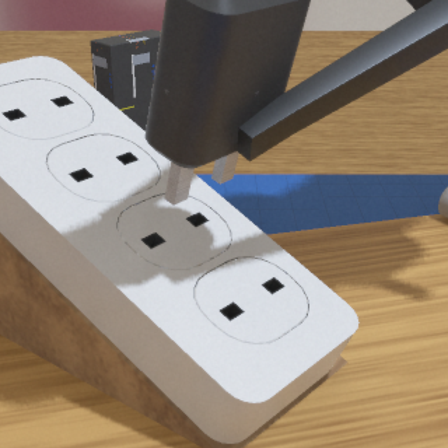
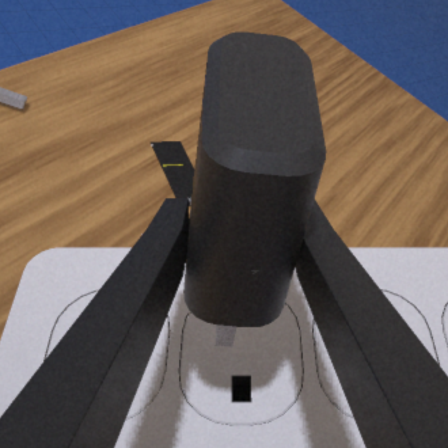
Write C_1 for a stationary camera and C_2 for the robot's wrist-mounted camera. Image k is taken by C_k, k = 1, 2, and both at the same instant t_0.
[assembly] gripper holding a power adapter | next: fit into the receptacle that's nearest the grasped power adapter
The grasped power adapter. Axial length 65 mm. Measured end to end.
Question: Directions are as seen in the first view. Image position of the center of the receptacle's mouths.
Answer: (176, 229)
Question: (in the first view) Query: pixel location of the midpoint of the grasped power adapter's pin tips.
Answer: (199, 189)
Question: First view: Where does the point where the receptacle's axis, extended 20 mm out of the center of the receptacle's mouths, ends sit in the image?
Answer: (192, 183)
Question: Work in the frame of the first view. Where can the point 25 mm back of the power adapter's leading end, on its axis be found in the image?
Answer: (215, 118)
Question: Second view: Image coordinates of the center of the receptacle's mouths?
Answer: (241, 350)
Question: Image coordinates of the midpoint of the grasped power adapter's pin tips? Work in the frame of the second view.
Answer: (224, 297)
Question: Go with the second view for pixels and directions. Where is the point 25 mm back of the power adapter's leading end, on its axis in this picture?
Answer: (237, 230)
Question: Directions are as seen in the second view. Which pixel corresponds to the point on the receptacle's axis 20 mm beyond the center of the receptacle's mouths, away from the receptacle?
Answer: (241, 306)
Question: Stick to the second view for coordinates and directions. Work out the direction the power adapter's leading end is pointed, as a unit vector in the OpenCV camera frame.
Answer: [-0.13, 0.77, 0.62]
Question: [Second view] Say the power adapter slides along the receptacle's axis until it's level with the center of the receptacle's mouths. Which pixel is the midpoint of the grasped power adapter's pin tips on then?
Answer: (226, 345)
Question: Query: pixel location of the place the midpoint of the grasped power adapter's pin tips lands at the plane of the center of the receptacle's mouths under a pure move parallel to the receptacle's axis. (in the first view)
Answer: (181, 238)
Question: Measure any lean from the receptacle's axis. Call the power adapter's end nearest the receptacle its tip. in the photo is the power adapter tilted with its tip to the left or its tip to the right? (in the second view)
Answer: left
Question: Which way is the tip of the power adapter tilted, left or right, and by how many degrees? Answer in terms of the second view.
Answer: Left, 7 degrees
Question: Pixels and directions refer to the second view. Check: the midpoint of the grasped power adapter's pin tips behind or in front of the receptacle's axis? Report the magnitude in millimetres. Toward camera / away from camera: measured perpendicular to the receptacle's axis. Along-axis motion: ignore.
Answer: 1.6 mm behind
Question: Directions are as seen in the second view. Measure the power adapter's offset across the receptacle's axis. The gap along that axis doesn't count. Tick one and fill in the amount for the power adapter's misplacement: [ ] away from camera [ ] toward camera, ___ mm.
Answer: Away from camera, 1.6 mm
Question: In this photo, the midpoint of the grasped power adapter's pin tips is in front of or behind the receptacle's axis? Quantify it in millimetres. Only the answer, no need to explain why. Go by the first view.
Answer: 3.5 mm in front
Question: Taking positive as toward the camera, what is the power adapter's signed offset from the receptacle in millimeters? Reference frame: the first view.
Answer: +3.5 mm
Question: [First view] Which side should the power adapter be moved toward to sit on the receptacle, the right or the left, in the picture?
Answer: left
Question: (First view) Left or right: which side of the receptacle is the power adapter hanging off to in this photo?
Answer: right
